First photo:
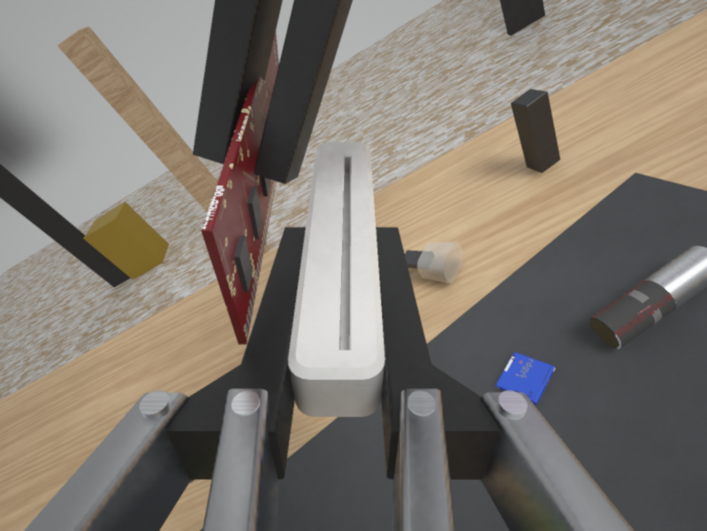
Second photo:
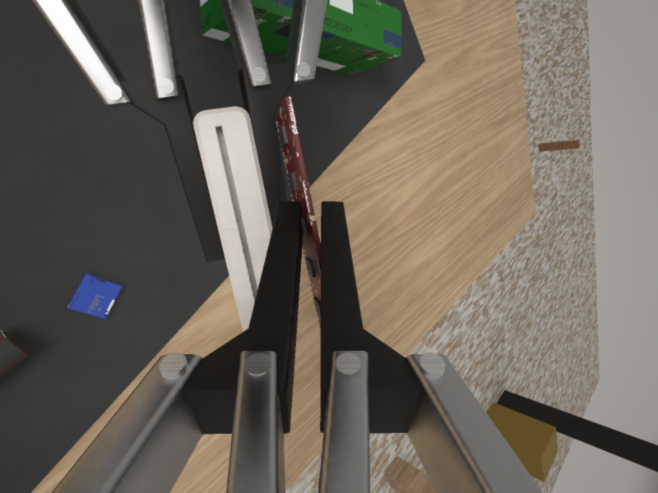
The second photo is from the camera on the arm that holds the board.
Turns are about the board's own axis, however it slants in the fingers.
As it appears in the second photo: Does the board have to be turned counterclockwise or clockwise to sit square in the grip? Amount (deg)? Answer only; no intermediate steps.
Clockwise, 11.7 degrees

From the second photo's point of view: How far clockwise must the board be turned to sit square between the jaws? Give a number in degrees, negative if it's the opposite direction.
11.7

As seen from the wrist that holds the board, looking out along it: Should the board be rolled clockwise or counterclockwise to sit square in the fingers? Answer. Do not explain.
Clockwise
